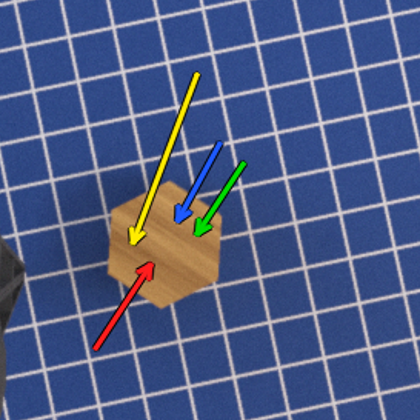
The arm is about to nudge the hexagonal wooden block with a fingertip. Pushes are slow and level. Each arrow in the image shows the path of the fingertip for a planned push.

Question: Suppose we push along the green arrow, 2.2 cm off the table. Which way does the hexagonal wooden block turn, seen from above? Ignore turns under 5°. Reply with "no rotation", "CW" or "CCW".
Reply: CW
